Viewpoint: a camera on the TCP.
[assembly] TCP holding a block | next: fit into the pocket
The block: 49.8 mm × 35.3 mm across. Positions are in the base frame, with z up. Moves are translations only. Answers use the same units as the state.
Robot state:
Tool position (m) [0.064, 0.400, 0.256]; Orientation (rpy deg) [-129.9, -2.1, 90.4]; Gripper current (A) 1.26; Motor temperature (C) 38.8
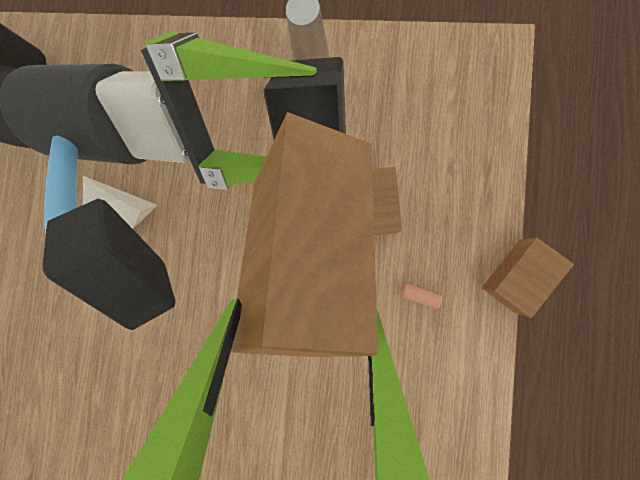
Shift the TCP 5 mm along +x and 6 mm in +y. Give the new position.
[0.069, 0.406, 0.256]
